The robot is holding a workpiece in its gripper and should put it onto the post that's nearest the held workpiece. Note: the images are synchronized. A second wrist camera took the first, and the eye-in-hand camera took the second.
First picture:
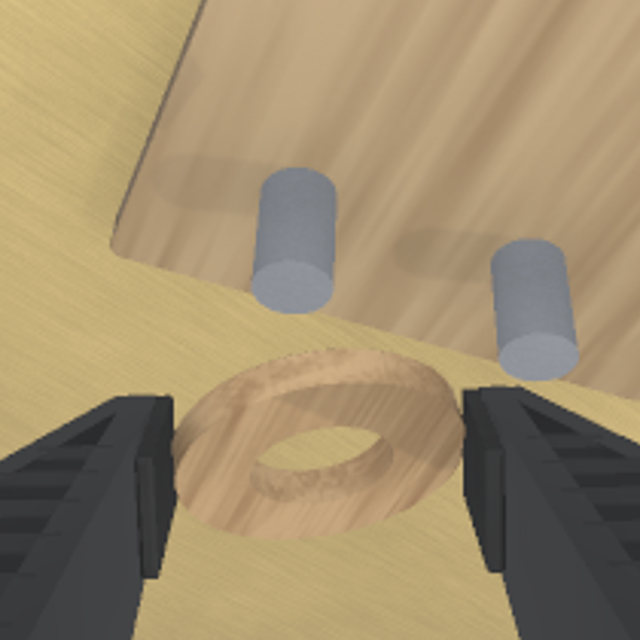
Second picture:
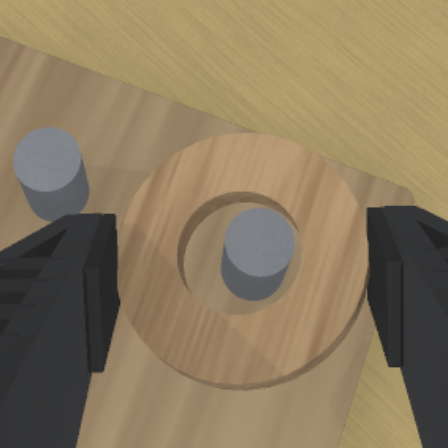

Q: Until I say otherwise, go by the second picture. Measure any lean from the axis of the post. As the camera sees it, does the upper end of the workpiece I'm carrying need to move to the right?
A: Yes

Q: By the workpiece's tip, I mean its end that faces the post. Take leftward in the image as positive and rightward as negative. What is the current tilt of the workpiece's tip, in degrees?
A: -12°

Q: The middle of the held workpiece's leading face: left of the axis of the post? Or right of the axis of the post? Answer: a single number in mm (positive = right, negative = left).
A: -4

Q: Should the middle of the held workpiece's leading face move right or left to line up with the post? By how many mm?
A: right, 4 mm

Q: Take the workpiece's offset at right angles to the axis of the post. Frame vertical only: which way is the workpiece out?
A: Toward the bottom

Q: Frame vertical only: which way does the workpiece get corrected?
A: Toward the top

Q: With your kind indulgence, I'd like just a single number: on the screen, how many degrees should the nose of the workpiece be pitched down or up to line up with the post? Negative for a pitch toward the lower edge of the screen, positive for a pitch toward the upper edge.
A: +2°
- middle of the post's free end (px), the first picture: (292, 288)
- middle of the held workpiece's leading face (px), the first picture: (315, 432)
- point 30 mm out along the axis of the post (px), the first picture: (279, 478)
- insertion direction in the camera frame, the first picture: [0.06, -0.70, 0.71]
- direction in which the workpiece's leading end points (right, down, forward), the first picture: [-0.15, -0.72, 0.68]
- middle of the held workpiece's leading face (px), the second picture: (244, 261)
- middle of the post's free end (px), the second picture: (259, 241)
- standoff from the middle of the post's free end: 31 mm
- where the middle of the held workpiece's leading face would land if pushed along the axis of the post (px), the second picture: (233, 309)
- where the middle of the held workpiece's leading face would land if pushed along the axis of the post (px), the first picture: (324, 236)
